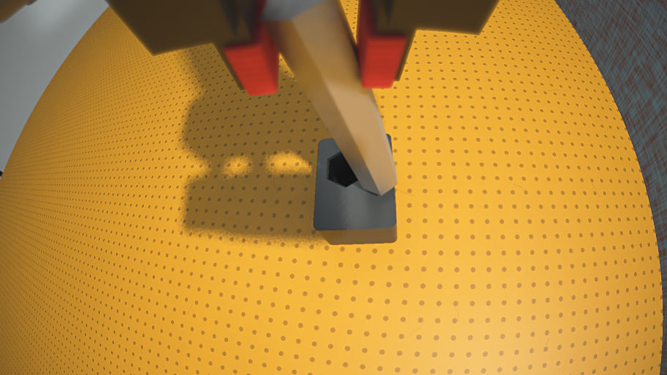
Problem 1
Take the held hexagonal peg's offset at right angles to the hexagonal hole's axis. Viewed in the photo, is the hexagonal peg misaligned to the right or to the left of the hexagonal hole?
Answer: Right
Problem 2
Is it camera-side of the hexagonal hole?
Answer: Yes.
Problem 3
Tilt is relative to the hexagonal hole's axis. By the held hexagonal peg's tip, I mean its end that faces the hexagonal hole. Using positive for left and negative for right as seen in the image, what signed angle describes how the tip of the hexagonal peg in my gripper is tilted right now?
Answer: -6°
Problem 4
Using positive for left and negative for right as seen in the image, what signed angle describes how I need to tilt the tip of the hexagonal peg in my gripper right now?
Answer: 6°
